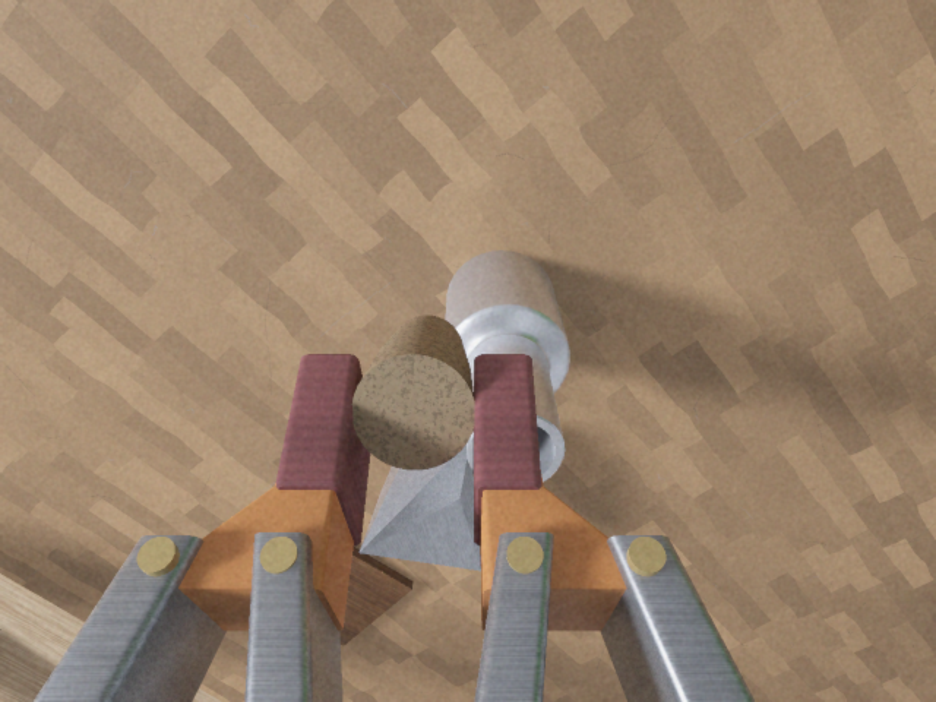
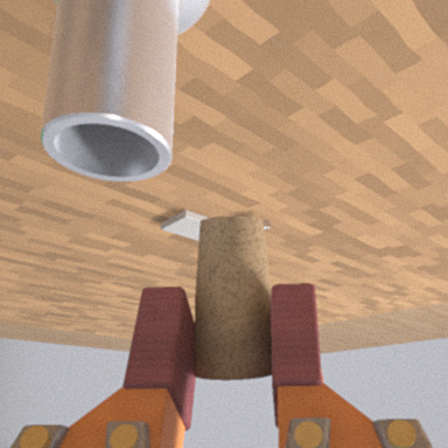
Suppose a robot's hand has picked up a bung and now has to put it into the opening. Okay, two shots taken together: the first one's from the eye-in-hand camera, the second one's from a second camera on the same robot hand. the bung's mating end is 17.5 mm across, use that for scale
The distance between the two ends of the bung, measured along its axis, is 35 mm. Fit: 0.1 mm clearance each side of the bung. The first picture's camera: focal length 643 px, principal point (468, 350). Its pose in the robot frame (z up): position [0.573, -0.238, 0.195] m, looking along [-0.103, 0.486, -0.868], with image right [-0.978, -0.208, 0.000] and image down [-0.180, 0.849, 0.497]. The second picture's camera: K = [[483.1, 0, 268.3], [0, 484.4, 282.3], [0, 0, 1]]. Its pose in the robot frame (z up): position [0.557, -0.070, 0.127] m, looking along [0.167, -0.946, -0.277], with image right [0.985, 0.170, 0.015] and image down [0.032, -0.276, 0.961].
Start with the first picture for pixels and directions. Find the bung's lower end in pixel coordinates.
(427, 350)
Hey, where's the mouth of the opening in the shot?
(515, 453)
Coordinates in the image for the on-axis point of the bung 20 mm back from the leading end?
(420, 382)
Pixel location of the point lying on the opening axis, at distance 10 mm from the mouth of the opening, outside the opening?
(518, 483)
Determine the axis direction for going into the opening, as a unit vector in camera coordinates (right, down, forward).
[0.00, -0.50, 0.87]
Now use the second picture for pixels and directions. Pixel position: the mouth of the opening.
(108, 152)
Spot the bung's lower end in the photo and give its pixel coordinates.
(231, 221)
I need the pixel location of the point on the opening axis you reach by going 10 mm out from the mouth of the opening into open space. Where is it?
(104, 204)
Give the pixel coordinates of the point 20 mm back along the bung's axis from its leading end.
(233, 308)
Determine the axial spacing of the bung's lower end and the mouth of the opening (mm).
1.9
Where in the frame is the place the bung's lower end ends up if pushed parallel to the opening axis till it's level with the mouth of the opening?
(231, 214)
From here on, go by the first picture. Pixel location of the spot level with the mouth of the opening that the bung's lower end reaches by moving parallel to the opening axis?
(428, 345)
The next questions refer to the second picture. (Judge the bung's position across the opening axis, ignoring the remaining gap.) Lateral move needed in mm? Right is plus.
-24.9 mm
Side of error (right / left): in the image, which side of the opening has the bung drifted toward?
Right
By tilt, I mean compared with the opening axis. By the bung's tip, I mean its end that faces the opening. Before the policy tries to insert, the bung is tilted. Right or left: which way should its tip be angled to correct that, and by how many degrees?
Right, 3 degrees
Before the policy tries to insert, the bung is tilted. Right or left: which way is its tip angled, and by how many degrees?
Left, 3 degrees
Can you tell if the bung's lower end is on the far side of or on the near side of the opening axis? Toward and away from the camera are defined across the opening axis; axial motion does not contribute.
far side
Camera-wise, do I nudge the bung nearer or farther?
nearer
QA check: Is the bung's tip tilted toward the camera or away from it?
The tip is tilted 14° toward the camera.
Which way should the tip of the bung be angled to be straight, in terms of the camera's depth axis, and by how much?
Away from the camera, 14°
